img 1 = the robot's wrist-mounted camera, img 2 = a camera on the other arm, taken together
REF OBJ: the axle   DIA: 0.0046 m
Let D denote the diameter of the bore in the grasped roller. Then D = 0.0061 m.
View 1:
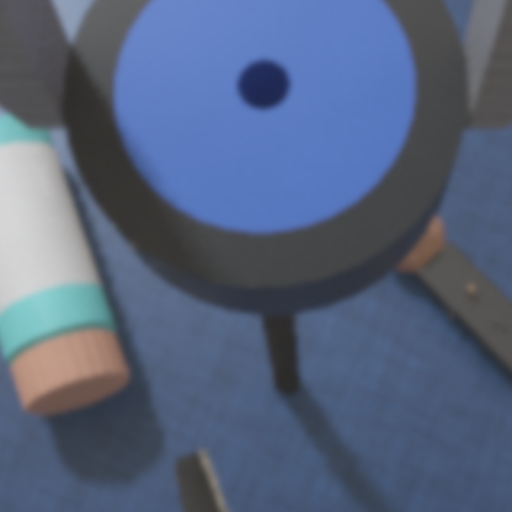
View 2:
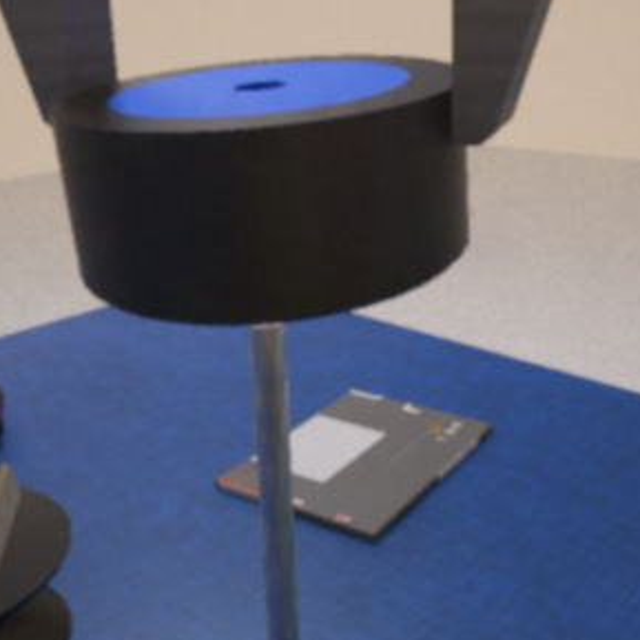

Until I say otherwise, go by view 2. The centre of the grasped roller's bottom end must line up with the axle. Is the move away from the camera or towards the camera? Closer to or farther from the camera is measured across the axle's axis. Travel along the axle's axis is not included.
Away
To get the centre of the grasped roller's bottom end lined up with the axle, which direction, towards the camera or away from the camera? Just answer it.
Away
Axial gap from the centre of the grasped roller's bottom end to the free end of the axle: 10.4 mm
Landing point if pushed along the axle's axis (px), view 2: [281, 328]
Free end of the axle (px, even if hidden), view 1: [256, 157]
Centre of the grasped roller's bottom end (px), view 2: [277, 248]
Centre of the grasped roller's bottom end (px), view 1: [273, 138]
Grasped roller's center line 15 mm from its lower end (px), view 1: [266, 98]
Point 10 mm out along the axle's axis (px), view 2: [262, 246]
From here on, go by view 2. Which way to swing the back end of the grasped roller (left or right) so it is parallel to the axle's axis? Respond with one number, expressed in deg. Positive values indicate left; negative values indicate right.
-3
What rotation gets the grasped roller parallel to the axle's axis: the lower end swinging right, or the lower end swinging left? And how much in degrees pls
Left, 3 degrees
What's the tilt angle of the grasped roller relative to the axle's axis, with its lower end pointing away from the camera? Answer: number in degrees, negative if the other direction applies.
4
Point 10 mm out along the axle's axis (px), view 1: [252, 128]
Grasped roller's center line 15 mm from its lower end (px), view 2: [264, 127]
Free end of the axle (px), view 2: [266, 322]
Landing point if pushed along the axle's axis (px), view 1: [276, 168]
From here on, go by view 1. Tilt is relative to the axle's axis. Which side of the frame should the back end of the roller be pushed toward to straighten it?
Right
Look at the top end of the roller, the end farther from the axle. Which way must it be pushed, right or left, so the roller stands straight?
Right
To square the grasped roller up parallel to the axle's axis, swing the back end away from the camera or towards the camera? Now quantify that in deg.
Away, 5 degrees
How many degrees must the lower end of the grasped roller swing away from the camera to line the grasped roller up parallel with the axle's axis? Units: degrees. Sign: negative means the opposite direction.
-5
